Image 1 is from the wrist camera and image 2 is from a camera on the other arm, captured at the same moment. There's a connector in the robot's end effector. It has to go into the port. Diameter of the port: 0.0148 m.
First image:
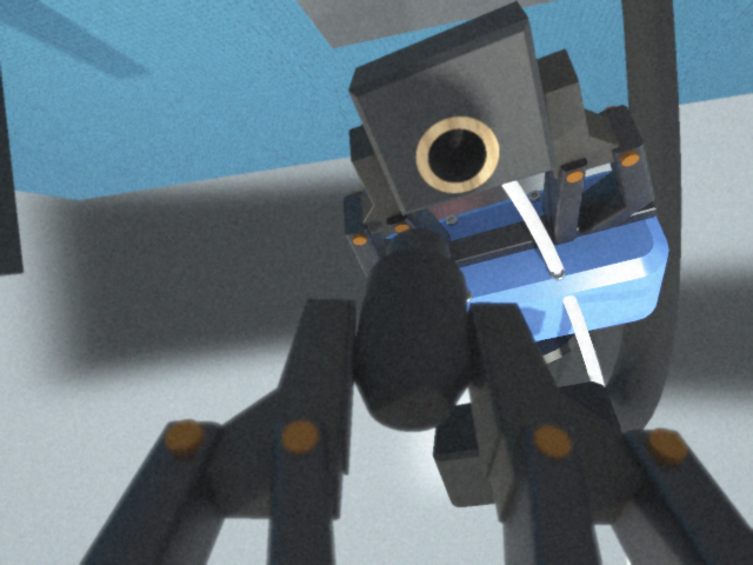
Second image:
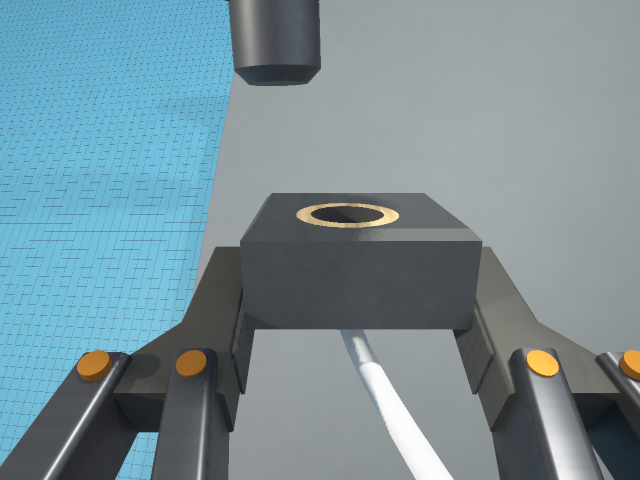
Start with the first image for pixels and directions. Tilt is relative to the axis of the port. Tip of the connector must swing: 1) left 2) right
1
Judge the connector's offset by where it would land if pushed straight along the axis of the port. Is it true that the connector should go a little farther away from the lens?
No
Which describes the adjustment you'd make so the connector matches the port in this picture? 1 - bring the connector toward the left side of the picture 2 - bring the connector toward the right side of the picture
2
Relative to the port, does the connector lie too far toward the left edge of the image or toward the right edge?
It lies too far toward the left edge.
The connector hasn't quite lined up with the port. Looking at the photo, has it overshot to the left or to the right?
It has overshot to the left.
